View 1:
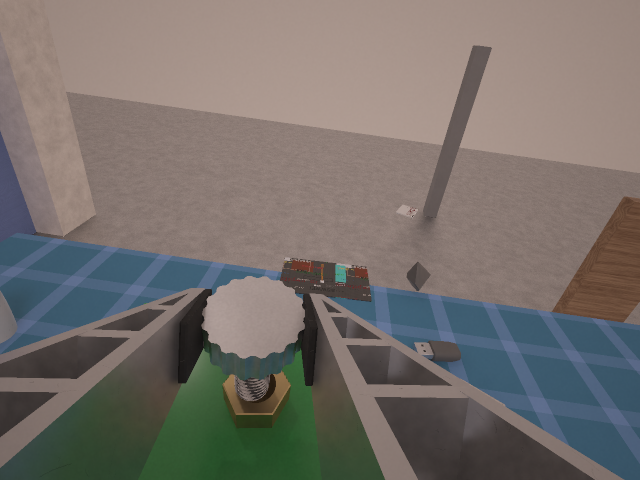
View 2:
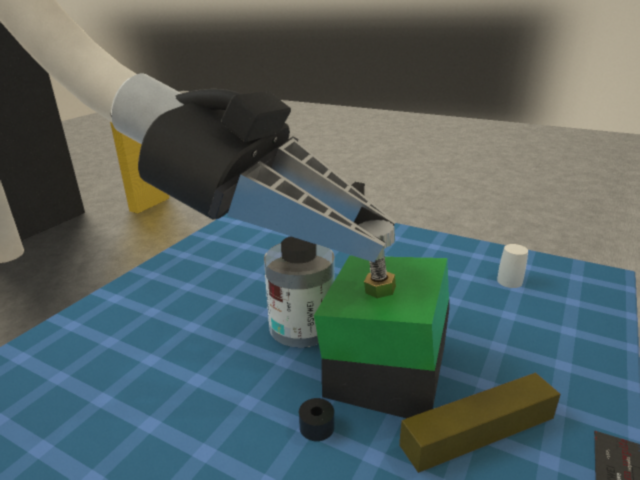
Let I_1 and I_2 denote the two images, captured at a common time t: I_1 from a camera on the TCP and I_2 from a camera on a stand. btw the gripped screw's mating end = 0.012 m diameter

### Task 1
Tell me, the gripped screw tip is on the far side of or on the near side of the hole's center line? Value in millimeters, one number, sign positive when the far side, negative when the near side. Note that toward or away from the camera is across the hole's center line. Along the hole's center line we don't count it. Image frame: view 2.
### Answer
1.8
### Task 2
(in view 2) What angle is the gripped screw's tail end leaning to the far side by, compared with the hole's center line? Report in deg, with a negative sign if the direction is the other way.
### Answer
-1
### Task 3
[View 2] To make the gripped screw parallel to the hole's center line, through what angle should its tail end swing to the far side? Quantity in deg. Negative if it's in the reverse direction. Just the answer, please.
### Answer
1
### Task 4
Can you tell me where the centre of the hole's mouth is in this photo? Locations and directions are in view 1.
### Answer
(257, 384)
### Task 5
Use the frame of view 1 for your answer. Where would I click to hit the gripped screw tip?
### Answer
(252, 385)
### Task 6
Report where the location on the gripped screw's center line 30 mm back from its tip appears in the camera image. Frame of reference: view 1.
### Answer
(254, 334)
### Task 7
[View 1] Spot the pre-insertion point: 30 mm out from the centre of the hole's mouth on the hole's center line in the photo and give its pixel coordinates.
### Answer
(258, 333)
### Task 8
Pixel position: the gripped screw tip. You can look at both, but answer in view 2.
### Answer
(378, 276)
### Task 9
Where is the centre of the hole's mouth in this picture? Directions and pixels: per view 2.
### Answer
(379, 277)
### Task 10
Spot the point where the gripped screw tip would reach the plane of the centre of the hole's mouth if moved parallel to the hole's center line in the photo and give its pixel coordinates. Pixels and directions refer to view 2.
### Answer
(378, 276)
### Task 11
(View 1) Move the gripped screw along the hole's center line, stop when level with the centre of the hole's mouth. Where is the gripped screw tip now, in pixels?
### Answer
(252, 386)
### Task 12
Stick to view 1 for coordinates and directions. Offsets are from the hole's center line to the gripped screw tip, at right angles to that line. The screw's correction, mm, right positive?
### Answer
1.7 mm
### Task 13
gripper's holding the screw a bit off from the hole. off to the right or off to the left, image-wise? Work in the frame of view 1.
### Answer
to the left
